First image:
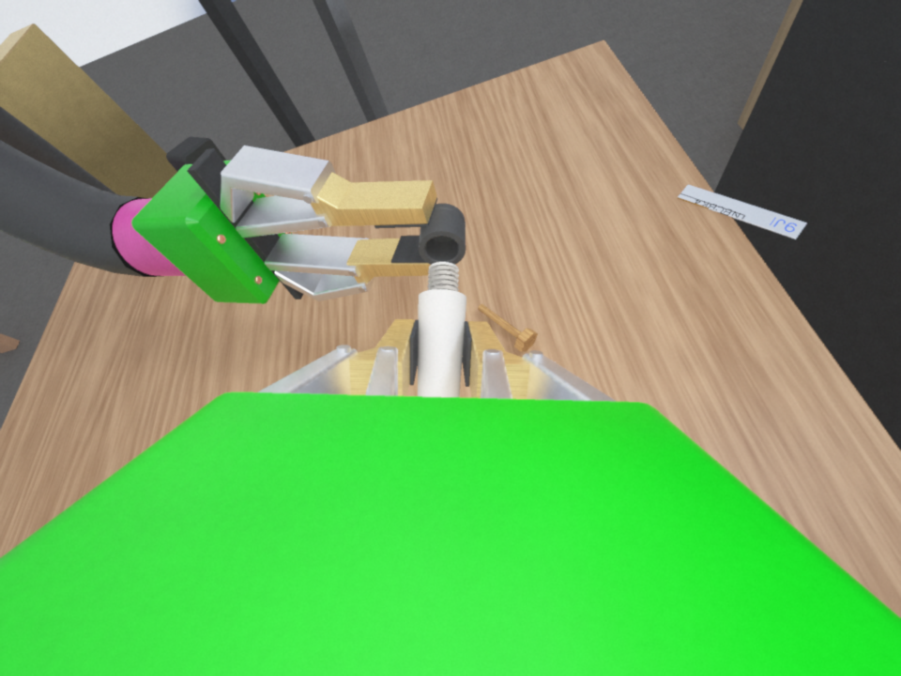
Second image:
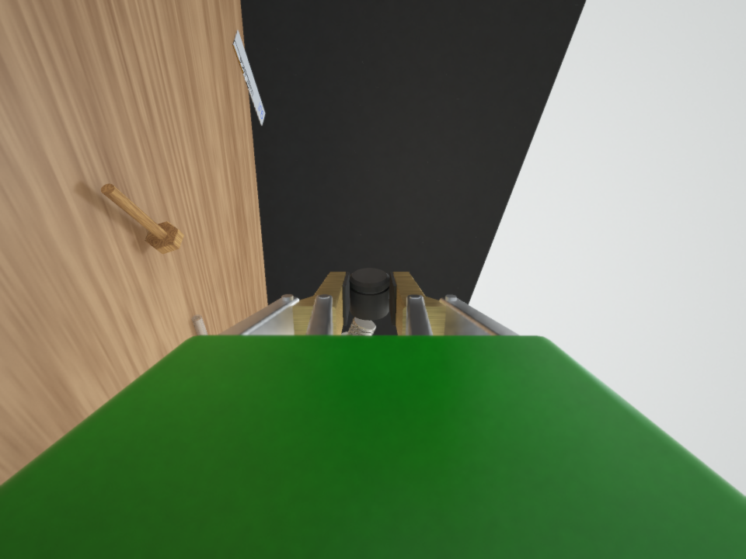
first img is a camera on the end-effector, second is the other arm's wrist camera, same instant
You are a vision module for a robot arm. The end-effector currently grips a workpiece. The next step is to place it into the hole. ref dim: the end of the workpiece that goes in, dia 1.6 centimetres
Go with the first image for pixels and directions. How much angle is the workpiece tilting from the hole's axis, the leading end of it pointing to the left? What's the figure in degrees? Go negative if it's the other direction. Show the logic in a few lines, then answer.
Leading end at (443, 268)
50 mm back along its center line: (439, 365)
If it were straight, that would be at (441, 350)
The difference has a component of 1.2 px to the left
At about 2.18 px/mm, that's 1.2 / 2.18 = 0.6 mm
Its tail end leans asin(0.6 / 50) = 1° that way, so its leading end points to the right
So: -1

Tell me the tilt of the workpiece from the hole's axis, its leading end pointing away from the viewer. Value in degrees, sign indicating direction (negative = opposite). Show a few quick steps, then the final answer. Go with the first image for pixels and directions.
If it were straight, the workpiece would be seen about 45° from end-on
It's seen about 66° from end-on
Its tail end leans 66 - 45 = 21° away from the viewer, so its leading end points toward the viewer
So: -21

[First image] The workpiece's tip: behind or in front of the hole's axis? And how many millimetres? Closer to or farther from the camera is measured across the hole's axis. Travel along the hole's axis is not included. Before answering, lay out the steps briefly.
The first image: leading end at (443, 268), hole at (442, 250)
The second image: leading end at (364, 322), hole at (369, 309)
Let g be the gap along the axis, d the offset away from the first image's camera, and s the offset to the right in the first image
s ≈ 1.1 mm
In the first image it looks 8.9 mm out along the axis: 0.67 g + 0.74 d = 8.9
In the second image it looks -3.0 mm across the axis (right is positive): -0.97 d - 0.25 s = -3.0
Solving: g = 10.2 mm, d = 2.8 mm
So: 2.8 mm behind

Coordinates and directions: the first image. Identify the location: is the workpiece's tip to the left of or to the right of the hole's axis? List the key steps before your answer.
Leading end at (443, 268), hole at (442, 250)
Gap along the axis ≈ 10.1 mm
Pushed straight in, it lands at (444, 254)
Its miss has a component of 2.1 px to the right
Scale that way ≈ 1.92 px/mm
Offset = 2.1 / 1.92 = 1.1 mm
So: right
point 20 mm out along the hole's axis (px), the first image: (441, 278)
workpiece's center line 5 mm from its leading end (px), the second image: (362, 328)
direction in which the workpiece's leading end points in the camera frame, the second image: [0.36, -0.87, -0.33]
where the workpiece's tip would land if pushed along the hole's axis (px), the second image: (364, 309)
